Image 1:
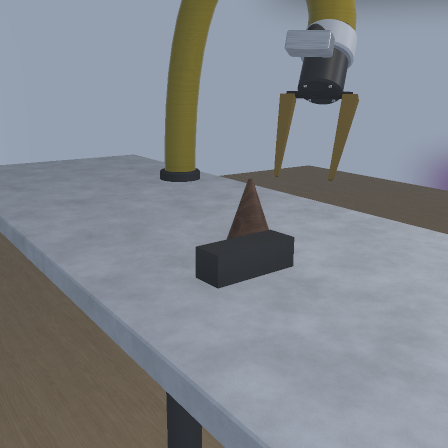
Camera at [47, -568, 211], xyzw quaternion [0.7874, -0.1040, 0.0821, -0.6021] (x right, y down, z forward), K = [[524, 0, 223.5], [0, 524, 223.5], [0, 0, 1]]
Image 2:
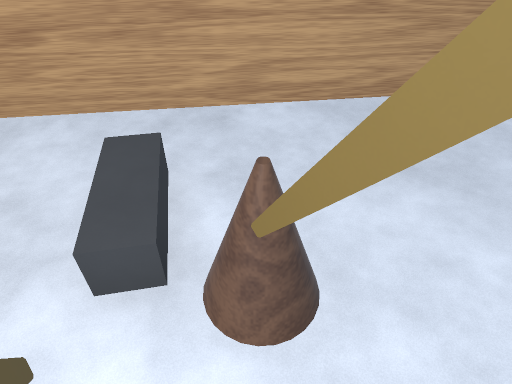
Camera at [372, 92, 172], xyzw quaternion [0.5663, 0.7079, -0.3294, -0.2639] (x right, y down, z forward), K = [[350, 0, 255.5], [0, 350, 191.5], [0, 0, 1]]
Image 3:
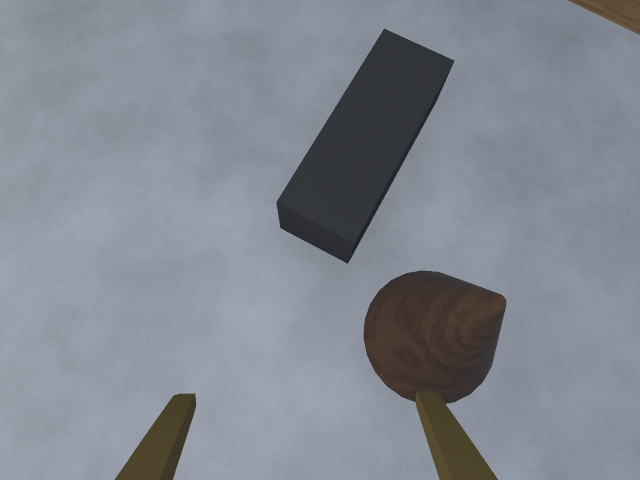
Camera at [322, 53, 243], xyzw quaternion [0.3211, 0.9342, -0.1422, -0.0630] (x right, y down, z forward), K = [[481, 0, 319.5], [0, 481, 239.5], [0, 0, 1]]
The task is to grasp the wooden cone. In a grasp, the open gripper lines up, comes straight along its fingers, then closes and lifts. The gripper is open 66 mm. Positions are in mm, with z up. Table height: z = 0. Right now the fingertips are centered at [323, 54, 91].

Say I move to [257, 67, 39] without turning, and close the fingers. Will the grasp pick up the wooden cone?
Yes

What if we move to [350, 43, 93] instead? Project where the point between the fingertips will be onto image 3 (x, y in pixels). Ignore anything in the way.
[206, 427]

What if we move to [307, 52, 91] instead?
[343, 356]

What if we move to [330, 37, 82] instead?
[256, 369]

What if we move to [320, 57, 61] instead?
[319, 399]

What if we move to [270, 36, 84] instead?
[396, 254]

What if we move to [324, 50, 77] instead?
[295, 390]

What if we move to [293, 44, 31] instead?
[346, 332]

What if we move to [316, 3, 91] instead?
[228, 254]
